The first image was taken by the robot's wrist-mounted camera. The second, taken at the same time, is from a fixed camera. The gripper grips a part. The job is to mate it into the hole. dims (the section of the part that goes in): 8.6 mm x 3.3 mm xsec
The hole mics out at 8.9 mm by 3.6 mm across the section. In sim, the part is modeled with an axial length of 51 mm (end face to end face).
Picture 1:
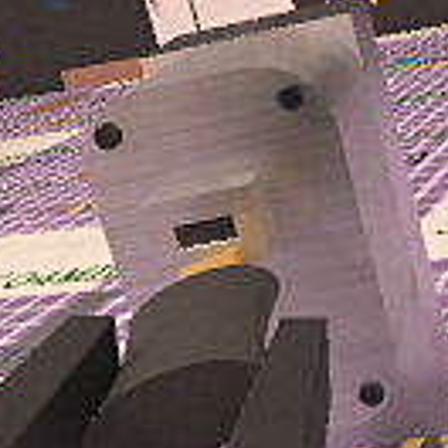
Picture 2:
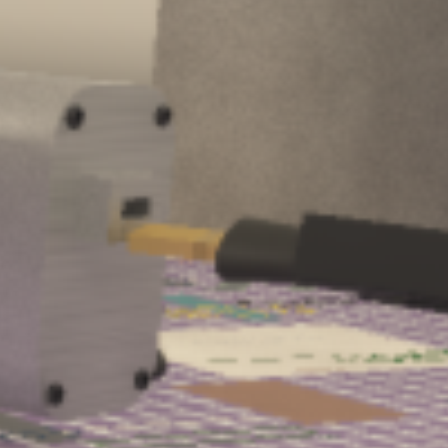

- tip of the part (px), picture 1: [214, 265]
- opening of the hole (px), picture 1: [205, 232]
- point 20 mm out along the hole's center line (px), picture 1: [169, 282]
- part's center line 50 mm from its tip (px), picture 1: [179, 413]
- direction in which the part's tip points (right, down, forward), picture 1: [-0.13, -0.28, 0.95]
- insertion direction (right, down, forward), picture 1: [0.02, -0.32, 0.95]
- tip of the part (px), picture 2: [138, 237]
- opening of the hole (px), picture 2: [136, 208]
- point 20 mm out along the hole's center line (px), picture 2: [231, 222]
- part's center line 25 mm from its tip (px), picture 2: [268, 252]
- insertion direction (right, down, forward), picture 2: [-0.82, -0.17, 0.55]
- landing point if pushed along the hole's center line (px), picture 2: [134, 236]
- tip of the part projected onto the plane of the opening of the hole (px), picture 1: [215, 263]
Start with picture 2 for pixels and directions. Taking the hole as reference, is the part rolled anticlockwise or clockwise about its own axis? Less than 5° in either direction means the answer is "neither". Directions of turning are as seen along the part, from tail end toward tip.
anticlockwise
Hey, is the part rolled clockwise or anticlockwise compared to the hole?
anticlockwise
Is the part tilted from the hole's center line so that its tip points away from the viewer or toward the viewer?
toward
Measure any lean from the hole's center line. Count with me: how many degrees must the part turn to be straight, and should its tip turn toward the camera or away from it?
8.8 degrees, away from the camera.
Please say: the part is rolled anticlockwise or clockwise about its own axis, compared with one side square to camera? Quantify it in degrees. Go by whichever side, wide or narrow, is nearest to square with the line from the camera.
Can't tell exactly from this view: somewhere between 2.0° anticlockwise and 42.0° anticlockwise. A closer look or another angle would help.
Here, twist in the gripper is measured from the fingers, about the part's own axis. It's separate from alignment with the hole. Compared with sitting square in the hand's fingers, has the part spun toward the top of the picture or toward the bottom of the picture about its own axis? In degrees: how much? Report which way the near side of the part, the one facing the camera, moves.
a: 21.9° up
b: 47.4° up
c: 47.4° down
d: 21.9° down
d
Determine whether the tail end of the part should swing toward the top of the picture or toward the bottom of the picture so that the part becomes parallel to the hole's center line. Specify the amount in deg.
down, 1.4°
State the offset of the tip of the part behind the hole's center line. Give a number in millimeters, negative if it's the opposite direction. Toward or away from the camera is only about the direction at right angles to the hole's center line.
0.7
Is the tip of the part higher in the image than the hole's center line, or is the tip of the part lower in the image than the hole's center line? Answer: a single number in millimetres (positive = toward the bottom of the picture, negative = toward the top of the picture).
4.9
